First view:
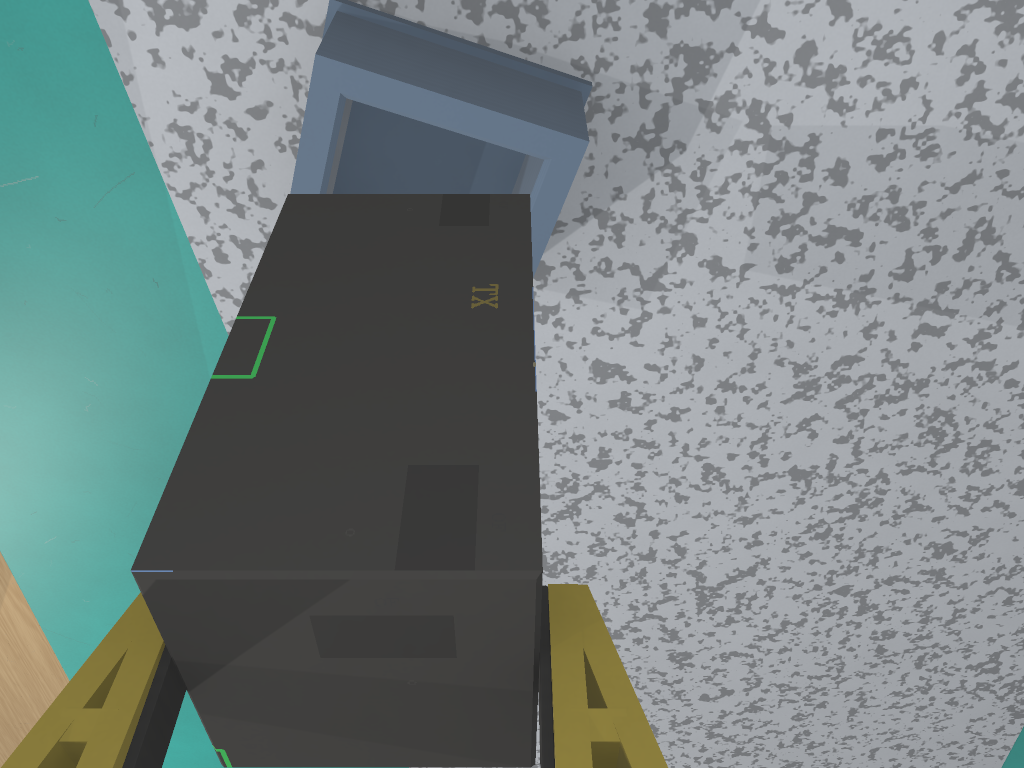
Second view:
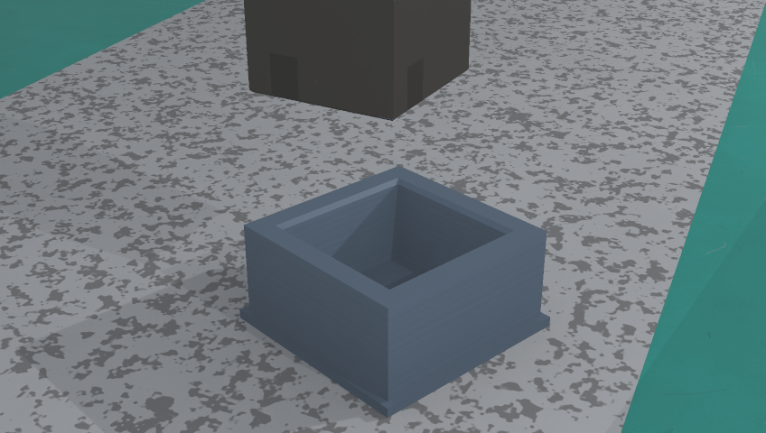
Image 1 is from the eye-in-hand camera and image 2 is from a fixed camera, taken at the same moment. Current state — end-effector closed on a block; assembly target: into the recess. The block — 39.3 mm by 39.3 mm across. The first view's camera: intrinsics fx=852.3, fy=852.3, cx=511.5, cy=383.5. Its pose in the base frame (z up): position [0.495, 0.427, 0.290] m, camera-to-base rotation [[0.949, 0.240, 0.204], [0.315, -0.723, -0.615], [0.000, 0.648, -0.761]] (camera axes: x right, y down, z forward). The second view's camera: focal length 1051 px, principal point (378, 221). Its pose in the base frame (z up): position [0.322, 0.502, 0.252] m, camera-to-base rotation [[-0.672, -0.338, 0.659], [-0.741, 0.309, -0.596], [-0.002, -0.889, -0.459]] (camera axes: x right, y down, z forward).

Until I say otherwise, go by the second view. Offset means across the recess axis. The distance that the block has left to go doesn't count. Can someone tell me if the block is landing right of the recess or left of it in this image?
It's landing left of it.

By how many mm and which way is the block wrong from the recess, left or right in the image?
8 mm left

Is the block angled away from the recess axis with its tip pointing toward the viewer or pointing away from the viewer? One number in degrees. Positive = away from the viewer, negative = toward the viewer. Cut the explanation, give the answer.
0

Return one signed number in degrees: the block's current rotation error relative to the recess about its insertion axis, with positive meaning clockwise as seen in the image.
-18

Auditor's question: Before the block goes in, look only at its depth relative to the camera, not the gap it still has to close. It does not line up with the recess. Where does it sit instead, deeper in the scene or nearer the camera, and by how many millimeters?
Nearer the camera, 7 mm

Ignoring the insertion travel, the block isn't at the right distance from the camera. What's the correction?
Move it farther from the camera.
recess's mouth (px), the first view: (421, 219)
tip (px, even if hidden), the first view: (418, 292)
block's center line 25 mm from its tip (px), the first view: (404, 383)
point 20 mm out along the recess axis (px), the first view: (413, 267)
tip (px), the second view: (361, 81)
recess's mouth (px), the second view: (394, 227)
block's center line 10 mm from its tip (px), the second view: (361, 42)
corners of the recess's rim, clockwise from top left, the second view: (282, 225), (398, 180), (507, 230), (389, 285)
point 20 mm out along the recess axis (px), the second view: (394, 160)
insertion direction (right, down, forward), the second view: [0.00, 0.89, 0.46]
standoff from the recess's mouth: 44 mm
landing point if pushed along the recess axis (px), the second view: (363, 240)
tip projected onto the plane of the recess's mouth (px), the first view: (435, 176)
